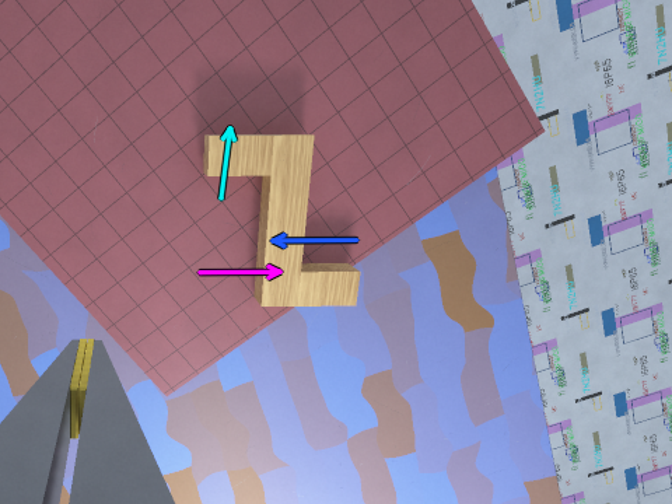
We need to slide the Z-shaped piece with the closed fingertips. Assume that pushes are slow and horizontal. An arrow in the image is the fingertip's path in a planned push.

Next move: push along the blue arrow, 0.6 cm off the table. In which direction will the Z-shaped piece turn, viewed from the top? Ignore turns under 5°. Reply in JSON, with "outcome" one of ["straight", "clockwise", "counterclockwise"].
{"outcome": "clockwise"}
